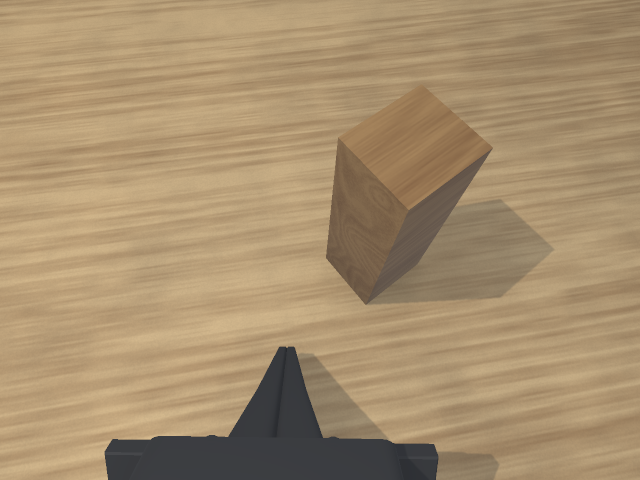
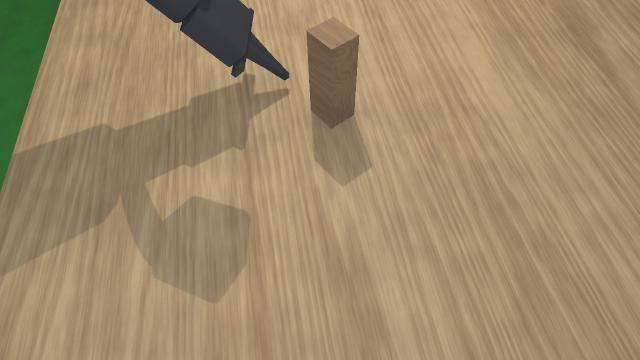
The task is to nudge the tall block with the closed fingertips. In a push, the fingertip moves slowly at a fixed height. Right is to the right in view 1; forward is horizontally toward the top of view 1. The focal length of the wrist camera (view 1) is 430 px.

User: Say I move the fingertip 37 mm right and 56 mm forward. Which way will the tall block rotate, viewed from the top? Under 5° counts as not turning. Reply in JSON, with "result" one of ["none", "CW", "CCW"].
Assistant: {"result": "CW"}

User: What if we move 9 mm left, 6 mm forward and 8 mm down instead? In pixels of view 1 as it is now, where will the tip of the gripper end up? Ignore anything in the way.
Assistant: (268, 343)
